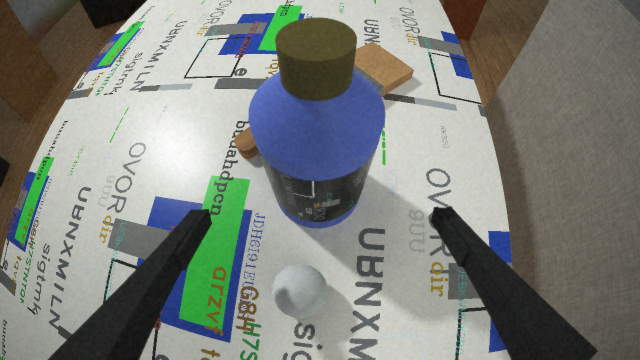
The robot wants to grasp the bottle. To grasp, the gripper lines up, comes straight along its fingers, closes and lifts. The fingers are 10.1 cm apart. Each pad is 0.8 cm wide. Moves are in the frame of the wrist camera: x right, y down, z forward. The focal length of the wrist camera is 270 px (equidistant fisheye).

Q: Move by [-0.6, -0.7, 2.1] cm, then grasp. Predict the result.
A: A finger catches its edge, and pushes it aside.
